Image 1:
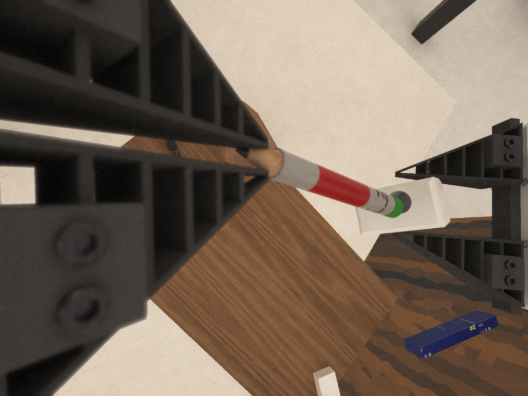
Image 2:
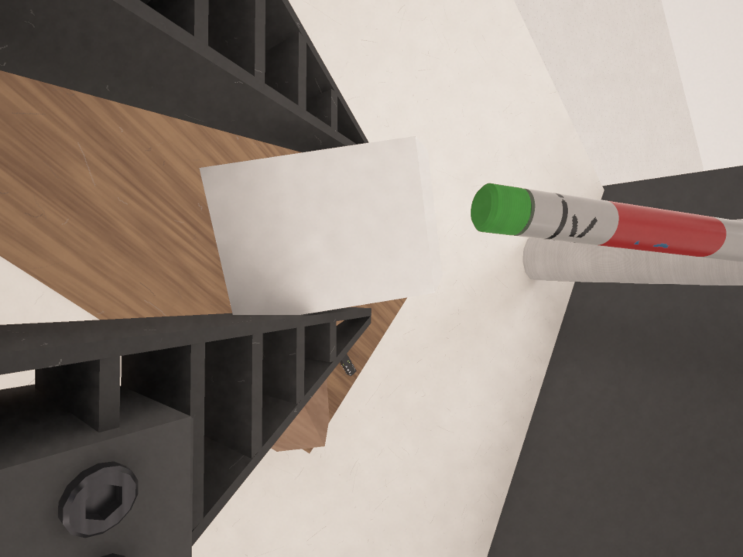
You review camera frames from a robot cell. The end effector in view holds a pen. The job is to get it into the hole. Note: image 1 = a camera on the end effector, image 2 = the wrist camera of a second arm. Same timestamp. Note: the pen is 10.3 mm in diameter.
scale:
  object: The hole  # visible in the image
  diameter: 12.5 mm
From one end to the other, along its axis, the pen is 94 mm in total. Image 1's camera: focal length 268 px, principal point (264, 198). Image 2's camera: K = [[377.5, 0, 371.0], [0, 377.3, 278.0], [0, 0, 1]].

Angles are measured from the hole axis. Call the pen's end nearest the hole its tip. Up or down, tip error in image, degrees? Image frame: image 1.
Down 13°
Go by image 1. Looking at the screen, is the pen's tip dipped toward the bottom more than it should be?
Yes
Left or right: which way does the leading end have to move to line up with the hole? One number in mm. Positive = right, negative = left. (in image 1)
-1
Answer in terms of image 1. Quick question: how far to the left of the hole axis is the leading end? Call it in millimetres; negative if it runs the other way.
-1
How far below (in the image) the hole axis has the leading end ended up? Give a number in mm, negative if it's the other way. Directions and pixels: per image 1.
2
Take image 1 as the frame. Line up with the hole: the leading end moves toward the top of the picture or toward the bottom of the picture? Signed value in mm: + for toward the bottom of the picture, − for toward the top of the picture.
-2
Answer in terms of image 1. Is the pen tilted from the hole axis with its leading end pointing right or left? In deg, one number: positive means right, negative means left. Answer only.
13
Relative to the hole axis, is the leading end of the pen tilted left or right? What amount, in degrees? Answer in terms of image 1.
13° right
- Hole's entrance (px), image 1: (398, 202)
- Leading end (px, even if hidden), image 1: (393, 208)
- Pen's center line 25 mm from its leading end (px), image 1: (366, 197)
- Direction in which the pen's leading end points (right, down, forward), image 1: [0.77, 0.20, 0.60]
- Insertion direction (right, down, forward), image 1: [0.63, -0.02, 0.78]
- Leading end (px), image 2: (480, 207)
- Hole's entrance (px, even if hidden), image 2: (420, 228)
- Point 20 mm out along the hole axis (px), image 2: (512, 213)
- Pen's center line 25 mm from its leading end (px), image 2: (578, 220)
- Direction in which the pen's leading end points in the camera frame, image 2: [-0.96, -0.07, -0.26]
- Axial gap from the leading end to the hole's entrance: 13 mm
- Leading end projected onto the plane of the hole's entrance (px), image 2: (419, 216)
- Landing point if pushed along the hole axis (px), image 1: (399, 206)
